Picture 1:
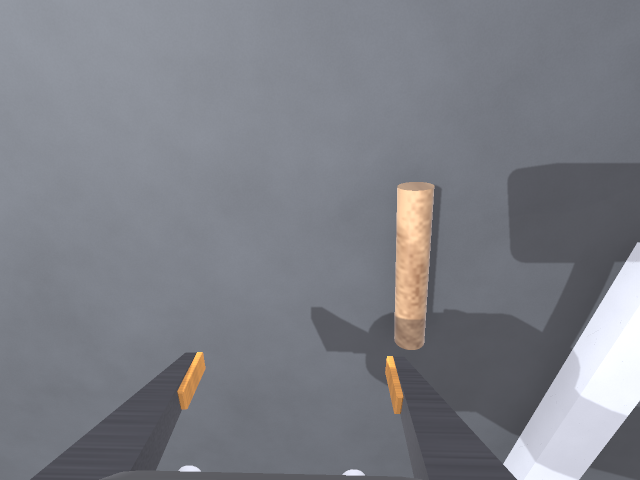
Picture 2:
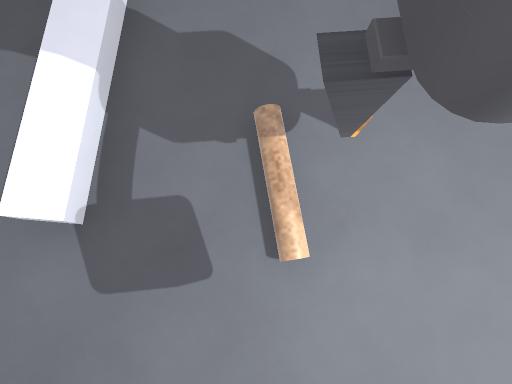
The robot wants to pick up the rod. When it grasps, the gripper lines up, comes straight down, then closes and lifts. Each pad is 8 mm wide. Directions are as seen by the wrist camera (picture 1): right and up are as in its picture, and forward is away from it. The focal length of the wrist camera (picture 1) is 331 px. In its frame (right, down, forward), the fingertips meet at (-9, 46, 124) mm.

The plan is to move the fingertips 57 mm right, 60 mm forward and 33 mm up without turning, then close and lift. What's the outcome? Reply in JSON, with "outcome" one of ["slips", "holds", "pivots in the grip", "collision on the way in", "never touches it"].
{"outcome": "holds"}

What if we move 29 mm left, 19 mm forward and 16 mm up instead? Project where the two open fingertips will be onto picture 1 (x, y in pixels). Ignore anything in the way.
(153, 308) and (310, 311)

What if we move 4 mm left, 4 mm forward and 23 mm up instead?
(198, 296) and (374, 299)

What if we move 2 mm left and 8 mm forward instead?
(207, 352) and (377, 355)

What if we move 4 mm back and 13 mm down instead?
(201, 399) and (388, 403)

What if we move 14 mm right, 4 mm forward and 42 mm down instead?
(245, 463) and (420, 467)
